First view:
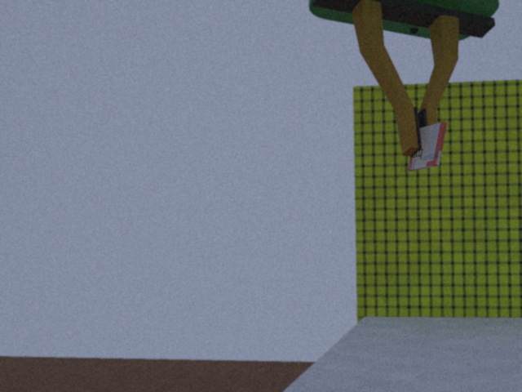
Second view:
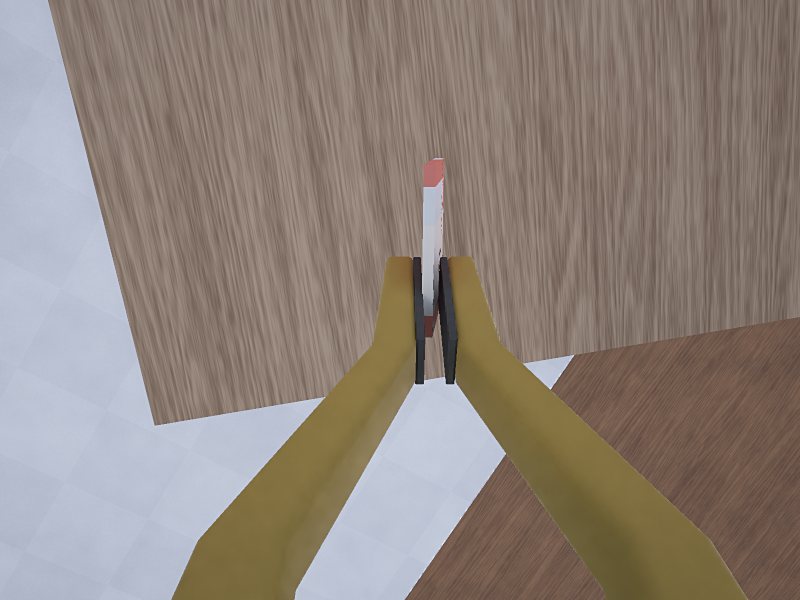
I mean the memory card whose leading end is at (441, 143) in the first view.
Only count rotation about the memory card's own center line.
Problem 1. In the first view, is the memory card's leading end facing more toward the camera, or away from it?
Toward
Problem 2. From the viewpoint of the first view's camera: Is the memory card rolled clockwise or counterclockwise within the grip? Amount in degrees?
7.8 degrees clockwise
